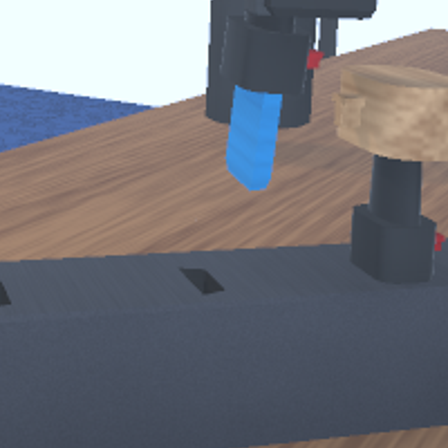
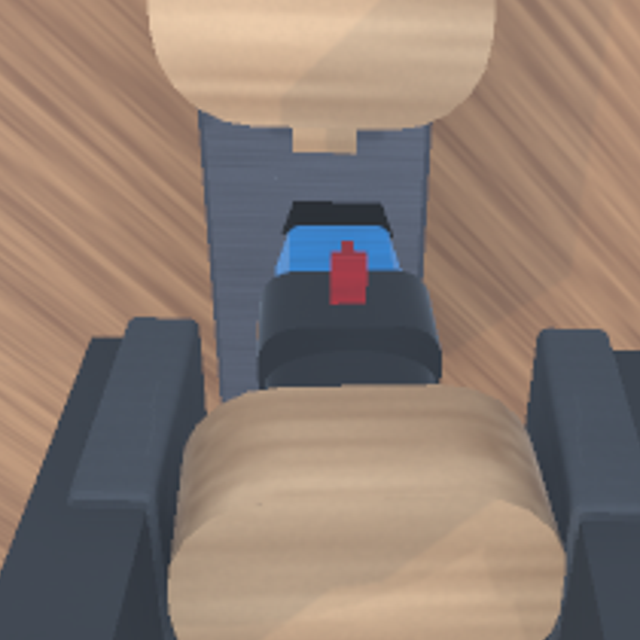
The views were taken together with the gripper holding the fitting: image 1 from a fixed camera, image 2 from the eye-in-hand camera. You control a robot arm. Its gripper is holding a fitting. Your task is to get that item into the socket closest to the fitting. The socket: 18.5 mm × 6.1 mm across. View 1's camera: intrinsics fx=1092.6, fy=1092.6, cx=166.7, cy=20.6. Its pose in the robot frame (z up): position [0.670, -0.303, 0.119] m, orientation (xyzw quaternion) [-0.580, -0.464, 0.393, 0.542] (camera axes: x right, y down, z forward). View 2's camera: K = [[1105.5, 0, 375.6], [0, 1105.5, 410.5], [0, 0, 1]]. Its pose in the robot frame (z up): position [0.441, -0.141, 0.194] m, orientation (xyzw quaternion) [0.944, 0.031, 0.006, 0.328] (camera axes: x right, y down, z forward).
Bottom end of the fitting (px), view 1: [247, 180]
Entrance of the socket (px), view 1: [202, 280]
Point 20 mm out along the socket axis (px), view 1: [207, 195]
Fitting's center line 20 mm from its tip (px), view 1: [259, 96]
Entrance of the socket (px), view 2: [337, 218]
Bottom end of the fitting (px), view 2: [337, 239]
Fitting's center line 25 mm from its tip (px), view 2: [345, 331]
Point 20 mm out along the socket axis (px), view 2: [332, 284]
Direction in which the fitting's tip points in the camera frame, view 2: [-0.07, -0.58, 0.81]
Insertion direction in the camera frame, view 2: [0.01, -0.62, 0.79]
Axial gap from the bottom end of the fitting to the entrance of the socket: 23 mm
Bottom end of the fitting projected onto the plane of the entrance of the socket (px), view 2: [342, 166]
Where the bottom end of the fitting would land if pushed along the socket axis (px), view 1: [241, 279]
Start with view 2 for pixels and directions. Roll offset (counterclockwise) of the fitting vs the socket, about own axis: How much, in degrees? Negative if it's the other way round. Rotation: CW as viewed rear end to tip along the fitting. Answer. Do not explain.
0
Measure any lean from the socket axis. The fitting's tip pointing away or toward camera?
away
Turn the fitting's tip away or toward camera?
toward
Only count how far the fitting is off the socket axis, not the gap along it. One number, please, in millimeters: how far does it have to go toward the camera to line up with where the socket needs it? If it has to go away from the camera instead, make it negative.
-9 mm
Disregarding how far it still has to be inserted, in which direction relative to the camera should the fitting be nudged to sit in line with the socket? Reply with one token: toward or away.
away
